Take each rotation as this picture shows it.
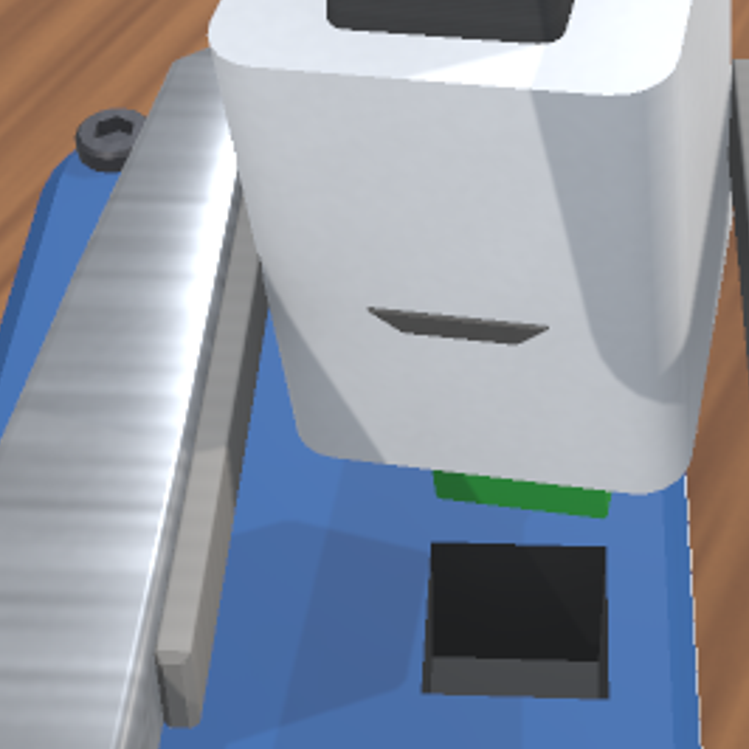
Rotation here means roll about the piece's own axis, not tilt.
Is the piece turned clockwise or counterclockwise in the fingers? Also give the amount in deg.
clockwise, 10.2°
